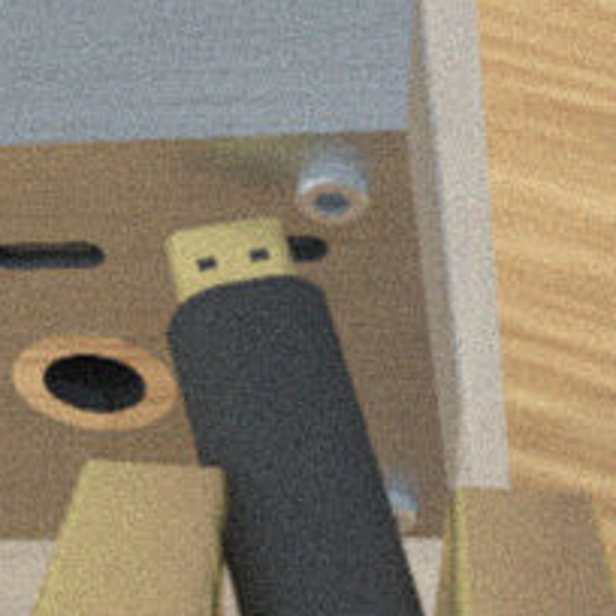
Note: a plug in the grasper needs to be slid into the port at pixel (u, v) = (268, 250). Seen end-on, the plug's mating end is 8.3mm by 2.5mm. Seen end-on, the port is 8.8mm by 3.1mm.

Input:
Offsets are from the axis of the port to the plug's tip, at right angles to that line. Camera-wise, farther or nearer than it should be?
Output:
Nearer
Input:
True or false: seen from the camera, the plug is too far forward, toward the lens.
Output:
True
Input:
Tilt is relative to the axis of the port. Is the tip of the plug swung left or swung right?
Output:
It's swung left.
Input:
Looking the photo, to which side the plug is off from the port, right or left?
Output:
Left
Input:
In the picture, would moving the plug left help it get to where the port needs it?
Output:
No
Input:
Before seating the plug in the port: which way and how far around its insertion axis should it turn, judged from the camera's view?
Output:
counterclockwise 9.8°
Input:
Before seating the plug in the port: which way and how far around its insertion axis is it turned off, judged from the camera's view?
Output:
clockwise 9.8°
